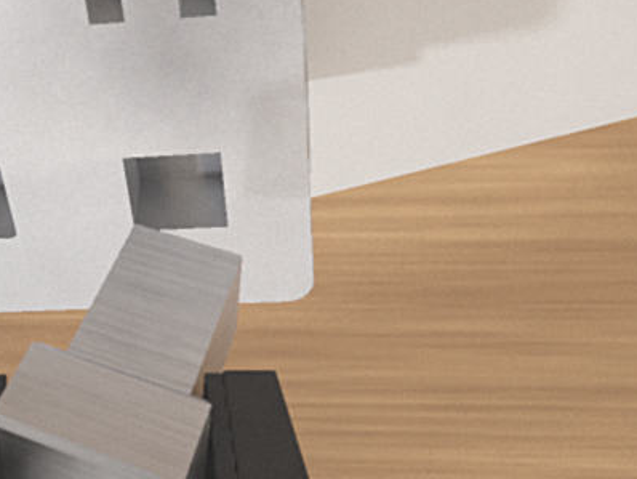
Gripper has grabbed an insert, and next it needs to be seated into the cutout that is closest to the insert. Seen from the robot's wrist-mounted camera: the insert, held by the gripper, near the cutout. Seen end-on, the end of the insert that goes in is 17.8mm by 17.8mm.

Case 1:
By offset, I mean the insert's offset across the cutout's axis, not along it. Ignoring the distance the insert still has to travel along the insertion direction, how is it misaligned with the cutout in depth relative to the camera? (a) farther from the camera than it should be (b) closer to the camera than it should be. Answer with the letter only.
b
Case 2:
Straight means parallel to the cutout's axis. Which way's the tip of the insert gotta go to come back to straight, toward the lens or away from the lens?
Away
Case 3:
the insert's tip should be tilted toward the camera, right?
no
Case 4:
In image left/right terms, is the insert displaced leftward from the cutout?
No
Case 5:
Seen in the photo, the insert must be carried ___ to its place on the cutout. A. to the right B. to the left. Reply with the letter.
B
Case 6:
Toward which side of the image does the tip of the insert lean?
Right
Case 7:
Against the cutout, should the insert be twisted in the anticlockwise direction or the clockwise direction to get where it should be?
anticlockwise
